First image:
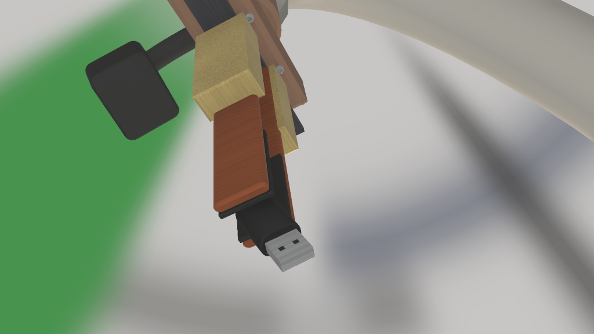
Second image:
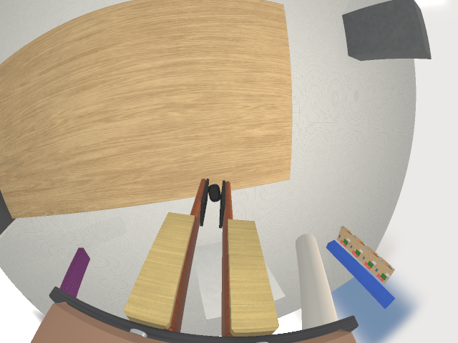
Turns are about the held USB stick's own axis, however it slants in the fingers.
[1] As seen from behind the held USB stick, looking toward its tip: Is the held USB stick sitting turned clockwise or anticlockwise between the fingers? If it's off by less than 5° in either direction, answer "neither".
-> anticlockwise
